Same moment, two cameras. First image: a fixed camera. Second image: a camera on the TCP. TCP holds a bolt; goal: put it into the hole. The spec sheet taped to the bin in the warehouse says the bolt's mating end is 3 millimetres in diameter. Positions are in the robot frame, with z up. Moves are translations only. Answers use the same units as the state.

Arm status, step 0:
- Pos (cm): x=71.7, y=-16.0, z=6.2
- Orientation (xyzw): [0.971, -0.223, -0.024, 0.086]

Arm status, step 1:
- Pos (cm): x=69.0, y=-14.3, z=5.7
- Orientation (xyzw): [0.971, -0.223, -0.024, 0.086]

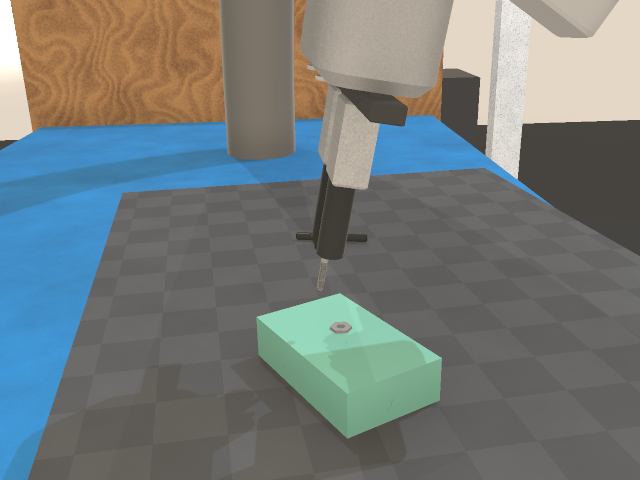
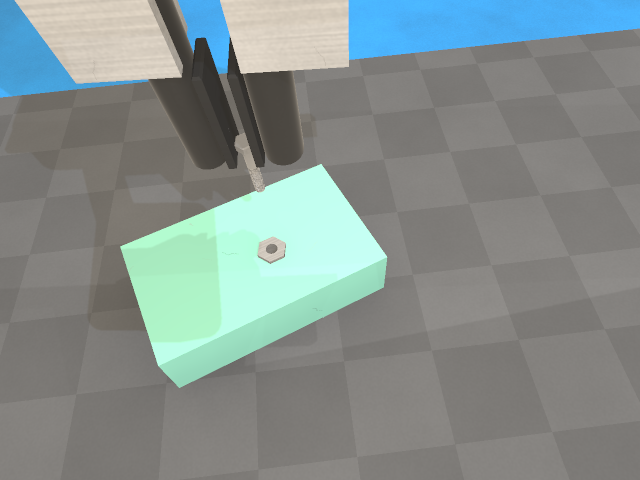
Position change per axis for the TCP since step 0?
x=-2.7, y=1.7, z=-0.5
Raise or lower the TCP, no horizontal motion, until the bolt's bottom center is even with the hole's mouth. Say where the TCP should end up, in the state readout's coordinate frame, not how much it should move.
x=69.0, y=-14.3, z=3.9
